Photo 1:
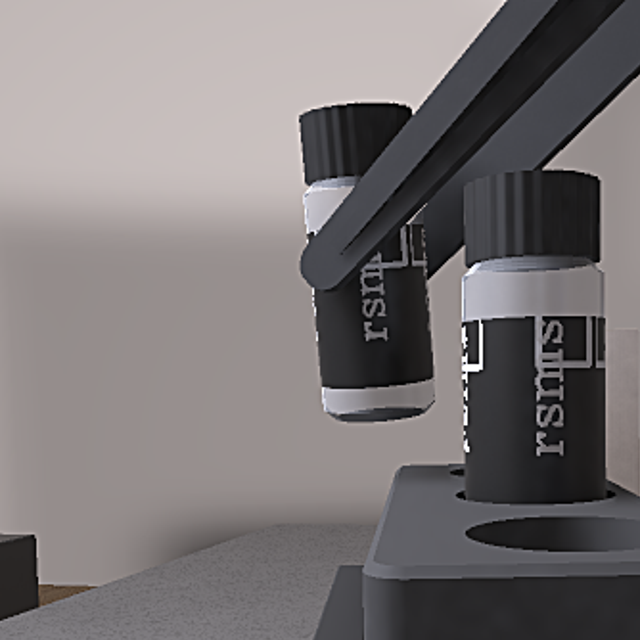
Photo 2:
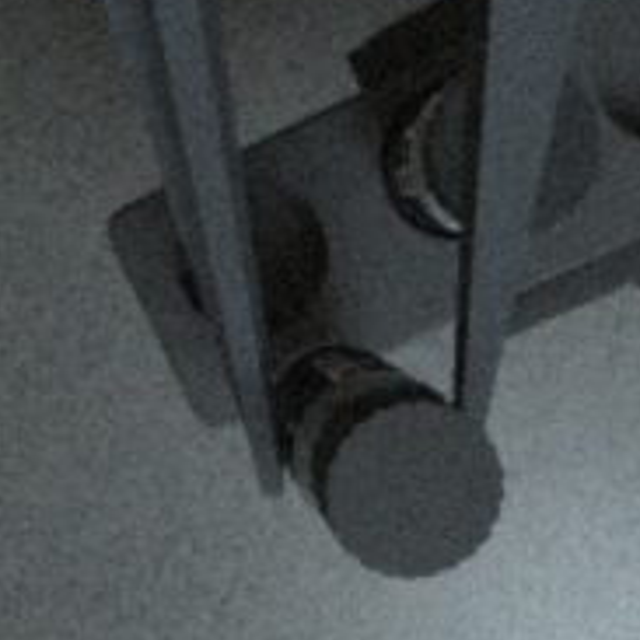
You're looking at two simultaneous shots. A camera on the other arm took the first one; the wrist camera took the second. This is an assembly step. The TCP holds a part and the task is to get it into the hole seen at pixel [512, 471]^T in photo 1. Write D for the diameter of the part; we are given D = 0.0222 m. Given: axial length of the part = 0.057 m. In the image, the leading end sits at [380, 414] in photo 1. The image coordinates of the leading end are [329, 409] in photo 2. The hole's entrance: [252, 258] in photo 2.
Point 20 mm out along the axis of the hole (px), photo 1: [511, 371]
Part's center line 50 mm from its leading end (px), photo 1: [358, 151]
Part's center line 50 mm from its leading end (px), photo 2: [402, 478]
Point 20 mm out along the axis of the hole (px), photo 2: [249, 264]
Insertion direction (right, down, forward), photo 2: [-0.02, -0.24, 0.97]
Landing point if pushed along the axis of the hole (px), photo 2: [326, 396]
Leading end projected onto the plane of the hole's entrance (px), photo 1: [382, 474]
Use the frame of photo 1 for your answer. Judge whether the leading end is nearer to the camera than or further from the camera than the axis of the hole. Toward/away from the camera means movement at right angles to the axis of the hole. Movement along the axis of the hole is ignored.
Nearer
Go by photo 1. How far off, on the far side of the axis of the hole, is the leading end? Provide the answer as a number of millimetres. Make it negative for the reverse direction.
-2.2
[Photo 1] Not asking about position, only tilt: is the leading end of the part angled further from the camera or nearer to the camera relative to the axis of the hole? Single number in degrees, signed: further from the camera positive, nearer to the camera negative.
6.8
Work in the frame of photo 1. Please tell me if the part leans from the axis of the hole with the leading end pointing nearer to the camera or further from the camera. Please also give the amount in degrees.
Further, 6.8°
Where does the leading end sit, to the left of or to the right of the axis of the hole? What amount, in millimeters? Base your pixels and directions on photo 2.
Right, 12.5 mm
